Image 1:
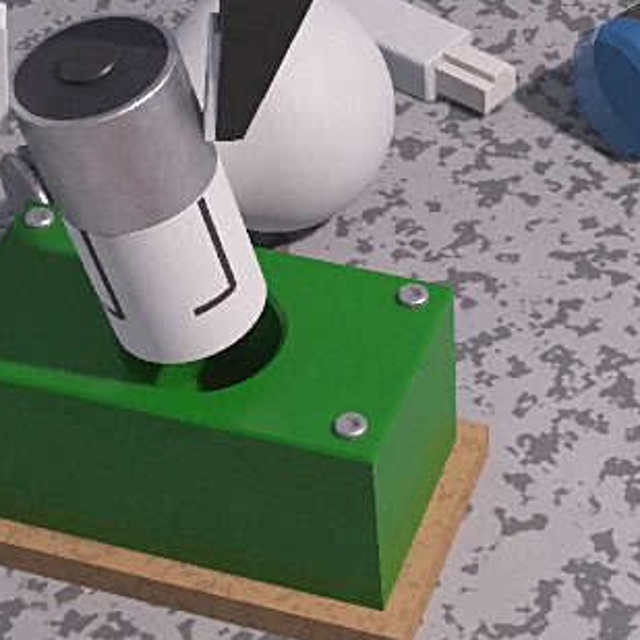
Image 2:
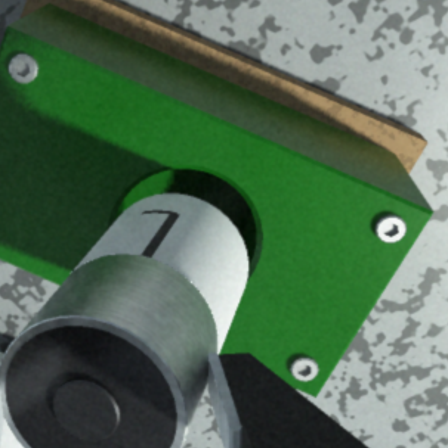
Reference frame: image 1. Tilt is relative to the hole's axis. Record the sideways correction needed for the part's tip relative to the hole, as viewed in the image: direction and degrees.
Left, 10°

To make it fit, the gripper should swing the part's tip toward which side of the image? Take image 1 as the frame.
Left

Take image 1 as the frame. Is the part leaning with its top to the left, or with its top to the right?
Top to the left

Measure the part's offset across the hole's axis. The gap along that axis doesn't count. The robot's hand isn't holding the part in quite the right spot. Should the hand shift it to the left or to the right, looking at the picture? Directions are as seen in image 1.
It should shift it to the right.

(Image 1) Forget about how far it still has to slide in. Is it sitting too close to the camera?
Yes
